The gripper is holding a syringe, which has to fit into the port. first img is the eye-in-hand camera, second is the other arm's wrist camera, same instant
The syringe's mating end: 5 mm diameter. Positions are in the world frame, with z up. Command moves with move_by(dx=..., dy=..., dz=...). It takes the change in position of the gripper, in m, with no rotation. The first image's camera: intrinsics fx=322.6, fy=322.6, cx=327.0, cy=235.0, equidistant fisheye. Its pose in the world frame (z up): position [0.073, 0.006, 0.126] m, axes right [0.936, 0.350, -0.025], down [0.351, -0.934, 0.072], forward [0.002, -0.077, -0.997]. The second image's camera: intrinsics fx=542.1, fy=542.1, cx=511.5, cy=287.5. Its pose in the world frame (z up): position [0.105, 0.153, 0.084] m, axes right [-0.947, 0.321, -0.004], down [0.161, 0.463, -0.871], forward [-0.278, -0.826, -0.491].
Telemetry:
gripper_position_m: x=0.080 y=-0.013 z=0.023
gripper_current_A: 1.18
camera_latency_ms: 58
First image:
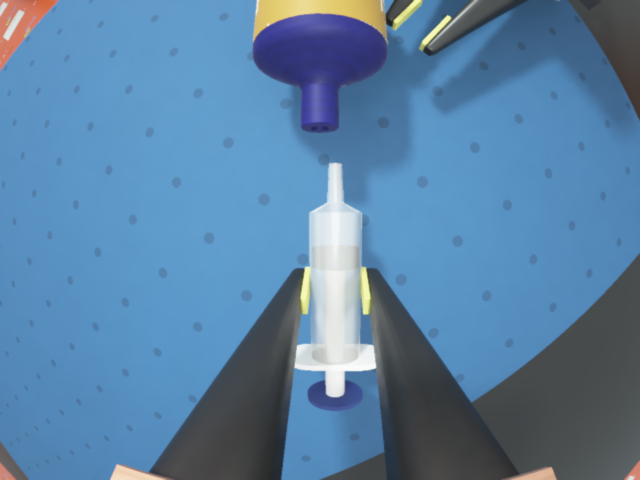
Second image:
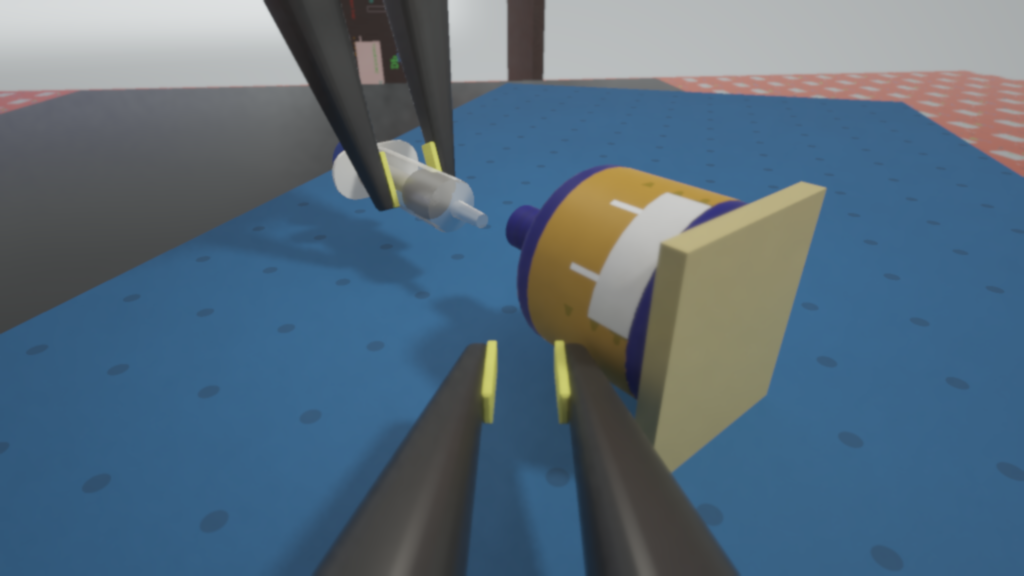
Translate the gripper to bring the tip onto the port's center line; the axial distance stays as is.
move_by(dx=-0.004, dy=-0.002, dz=0.001)
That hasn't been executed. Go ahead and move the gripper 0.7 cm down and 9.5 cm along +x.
move_by(dx=0.095, dy=0.000, dz=-0.007)
